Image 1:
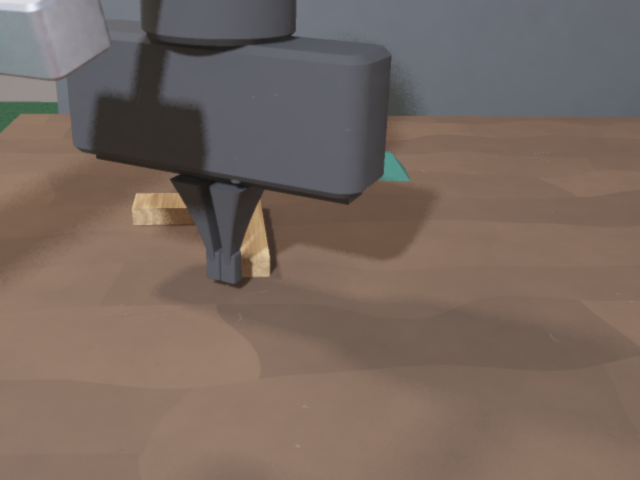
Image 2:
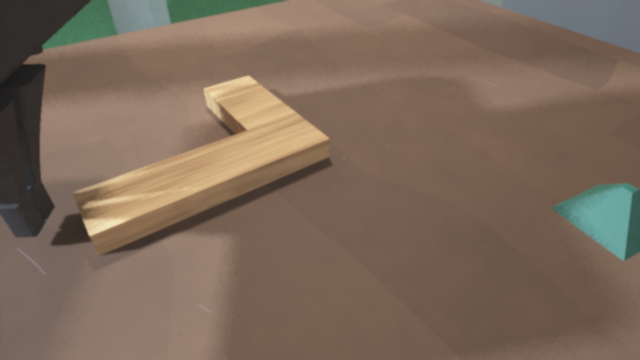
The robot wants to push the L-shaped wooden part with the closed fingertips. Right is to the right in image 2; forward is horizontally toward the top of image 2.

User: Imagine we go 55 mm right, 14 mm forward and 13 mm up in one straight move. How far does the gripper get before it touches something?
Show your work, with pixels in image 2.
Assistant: Path of the gripper's tip: [36, 221] to [188, 173]
Height above the table: 6 mm to 19 mm
After 9 mm, a finger hits the L-shaped wooden part at [75, 196].
Answer: About 9 mm
